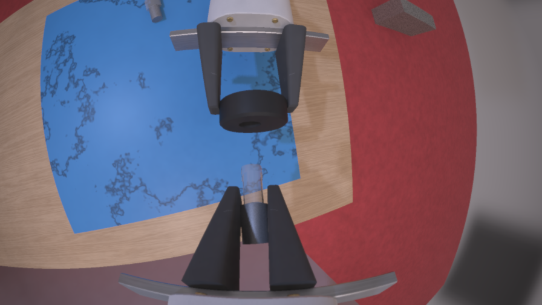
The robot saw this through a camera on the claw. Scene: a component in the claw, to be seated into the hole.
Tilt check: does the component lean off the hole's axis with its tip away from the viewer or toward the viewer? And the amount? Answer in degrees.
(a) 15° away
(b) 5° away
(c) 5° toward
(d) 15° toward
a
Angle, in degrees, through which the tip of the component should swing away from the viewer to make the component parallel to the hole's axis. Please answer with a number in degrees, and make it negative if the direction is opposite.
-15
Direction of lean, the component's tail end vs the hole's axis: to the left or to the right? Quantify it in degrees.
0°
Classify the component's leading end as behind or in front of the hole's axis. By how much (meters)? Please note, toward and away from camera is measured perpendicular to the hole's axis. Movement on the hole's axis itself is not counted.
Can't tell exactly from this view: somewhere between 0.0060 m in front and 0.0050 m behind. A closer look or another angle would help.
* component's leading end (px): (251, 167)
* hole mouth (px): (249, 124)
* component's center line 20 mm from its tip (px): (253, 197)
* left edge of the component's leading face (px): (241, 167)
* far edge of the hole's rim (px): (250, 127)
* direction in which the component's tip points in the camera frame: [-0.09, -0.92, 0.38]
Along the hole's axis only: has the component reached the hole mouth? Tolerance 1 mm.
no
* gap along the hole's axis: 0.0285 m
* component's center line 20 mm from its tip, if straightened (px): (253, 198)
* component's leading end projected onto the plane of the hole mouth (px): (249, 124)
